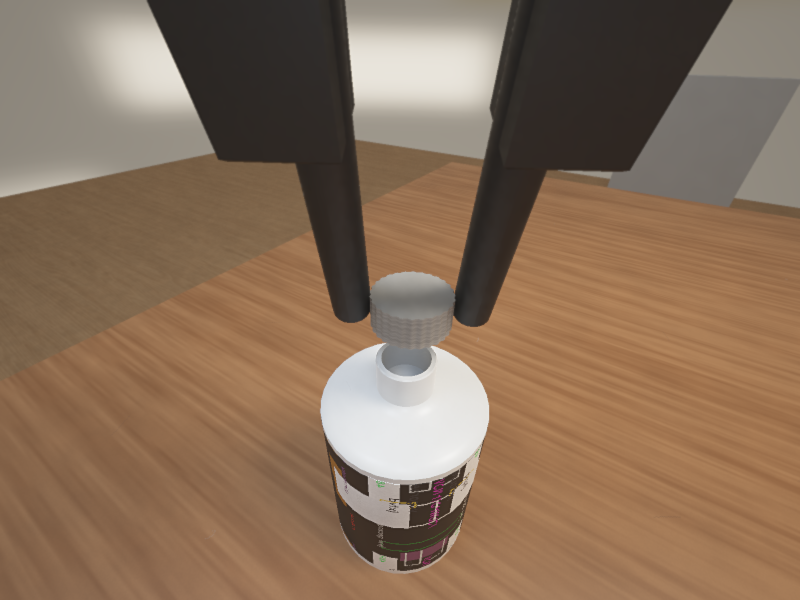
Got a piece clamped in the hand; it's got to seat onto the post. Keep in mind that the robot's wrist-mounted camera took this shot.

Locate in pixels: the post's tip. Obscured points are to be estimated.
(406, 357)

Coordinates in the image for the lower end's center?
(411, 321)

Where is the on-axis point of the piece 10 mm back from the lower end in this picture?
(412, 298)

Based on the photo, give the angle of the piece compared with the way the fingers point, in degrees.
19°

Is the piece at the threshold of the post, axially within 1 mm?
no

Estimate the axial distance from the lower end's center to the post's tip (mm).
18.0 mm

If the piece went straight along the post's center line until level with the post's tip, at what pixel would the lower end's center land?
(409, 358)

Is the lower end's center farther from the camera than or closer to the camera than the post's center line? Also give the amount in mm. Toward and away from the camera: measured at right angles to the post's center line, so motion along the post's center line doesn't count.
closer, 0.4 mm

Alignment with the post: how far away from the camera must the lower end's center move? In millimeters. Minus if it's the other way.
0.4
